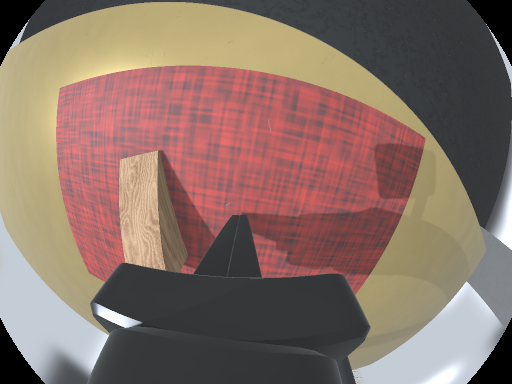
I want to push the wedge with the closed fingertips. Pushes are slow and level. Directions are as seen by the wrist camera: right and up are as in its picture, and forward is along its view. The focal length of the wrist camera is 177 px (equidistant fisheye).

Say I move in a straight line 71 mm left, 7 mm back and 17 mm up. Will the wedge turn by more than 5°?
Yes
